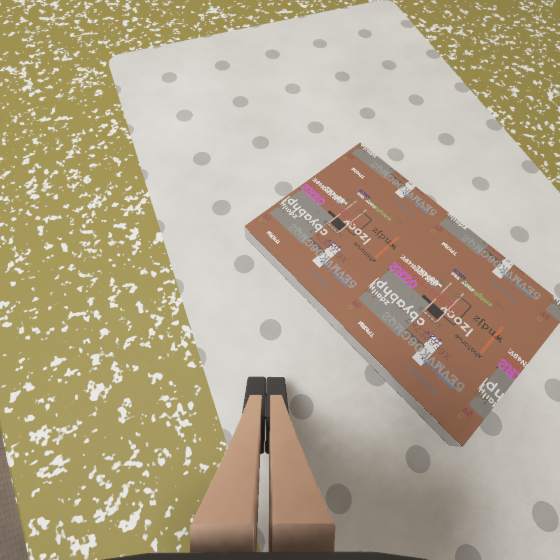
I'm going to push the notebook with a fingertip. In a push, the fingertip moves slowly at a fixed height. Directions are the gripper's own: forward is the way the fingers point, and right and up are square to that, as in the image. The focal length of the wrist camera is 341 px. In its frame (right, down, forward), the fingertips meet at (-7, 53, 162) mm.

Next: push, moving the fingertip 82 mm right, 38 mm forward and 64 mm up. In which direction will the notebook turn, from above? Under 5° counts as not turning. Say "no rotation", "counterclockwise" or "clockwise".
no rotation

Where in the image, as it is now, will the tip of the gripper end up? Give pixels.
(412, 256)

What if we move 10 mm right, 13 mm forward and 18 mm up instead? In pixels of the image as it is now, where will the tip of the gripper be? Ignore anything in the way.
(286, 347)

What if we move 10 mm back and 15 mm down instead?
(265, 434)
